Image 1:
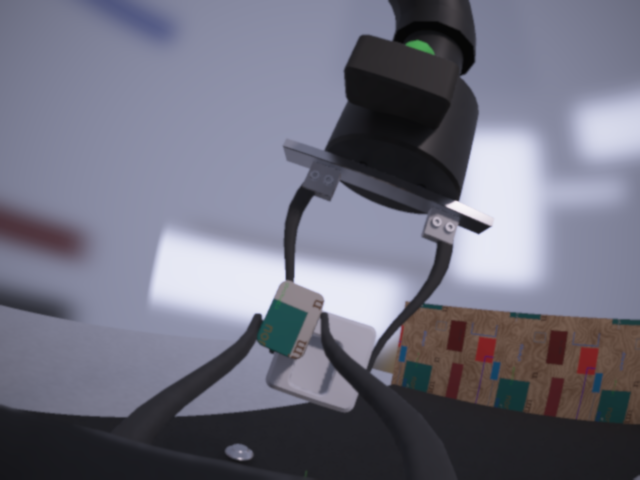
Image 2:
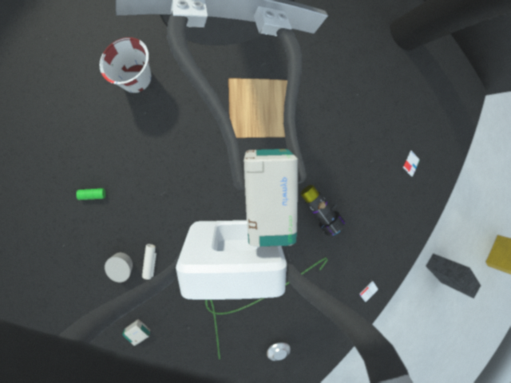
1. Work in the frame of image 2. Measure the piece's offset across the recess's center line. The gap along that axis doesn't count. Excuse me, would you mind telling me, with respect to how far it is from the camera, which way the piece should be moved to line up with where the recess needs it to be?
Farther from the camera

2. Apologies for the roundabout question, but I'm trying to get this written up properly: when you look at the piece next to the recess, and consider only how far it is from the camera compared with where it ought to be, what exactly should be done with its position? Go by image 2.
Move it farther from the camera

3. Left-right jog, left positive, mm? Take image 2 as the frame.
15.6 mm

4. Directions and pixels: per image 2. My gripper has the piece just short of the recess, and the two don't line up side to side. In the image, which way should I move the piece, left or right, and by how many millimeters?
Left, 15.6 mm

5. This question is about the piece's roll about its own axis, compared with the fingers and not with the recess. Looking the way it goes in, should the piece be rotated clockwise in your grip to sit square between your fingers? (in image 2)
No

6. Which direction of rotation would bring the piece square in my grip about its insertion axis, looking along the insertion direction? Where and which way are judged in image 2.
Counterclockwise

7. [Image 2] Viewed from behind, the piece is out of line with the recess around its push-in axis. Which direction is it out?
Clockwise

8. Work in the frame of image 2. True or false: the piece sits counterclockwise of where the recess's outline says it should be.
False.

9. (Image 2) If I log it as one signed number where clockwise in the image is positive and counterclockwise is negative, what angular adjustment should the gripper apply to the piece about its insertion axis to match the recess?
-3°

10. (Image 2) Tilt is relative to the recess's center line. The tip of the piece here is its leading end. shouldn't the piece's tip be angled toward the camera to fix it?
no

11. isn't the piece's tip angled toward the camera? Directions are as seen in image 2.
yes
